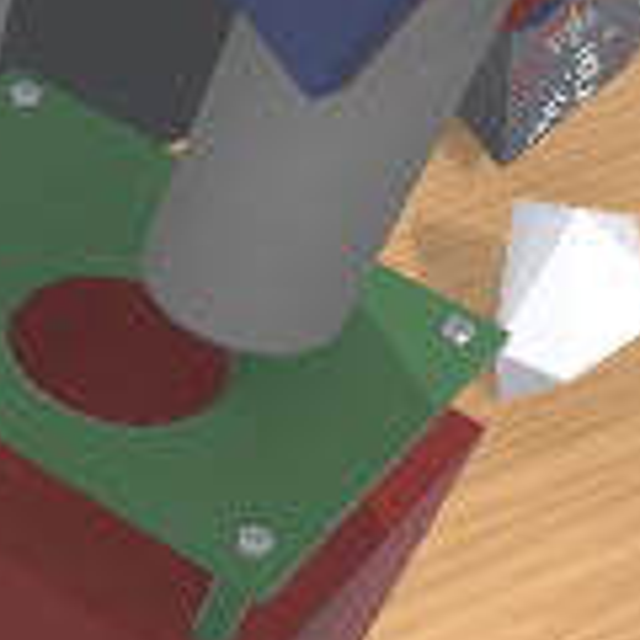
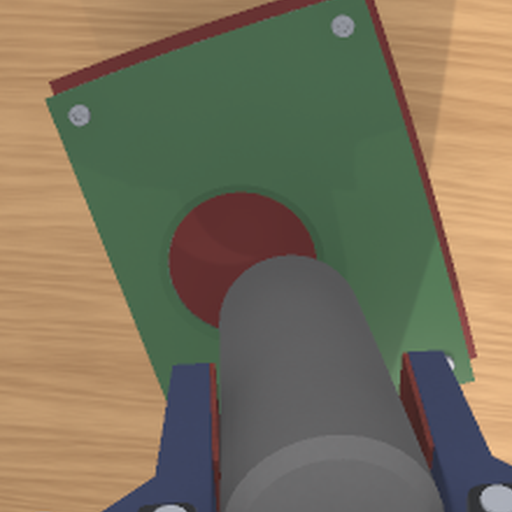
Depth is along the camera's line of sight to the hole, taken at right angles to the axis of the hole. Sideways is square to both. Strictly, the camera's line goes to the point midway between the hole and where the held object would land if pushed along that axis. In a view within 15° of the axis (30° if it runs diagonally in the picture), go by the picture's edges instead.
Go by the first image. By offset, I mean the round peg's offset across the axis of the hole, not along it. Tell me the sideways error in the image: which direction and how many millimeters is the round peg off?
Right, 12.0 mm
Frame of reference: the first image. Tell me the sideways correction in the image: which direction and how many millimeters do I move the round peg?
Left, 12.0 mm
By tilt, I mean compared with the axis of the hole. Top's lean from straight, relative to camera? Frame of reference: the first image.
4° away from the camera.
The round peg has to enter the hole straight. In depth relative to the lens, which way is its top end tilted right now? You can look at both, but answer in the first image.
Away from the lens
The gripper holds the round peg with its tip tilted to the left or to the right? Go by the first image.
The tip is tilted to the left.
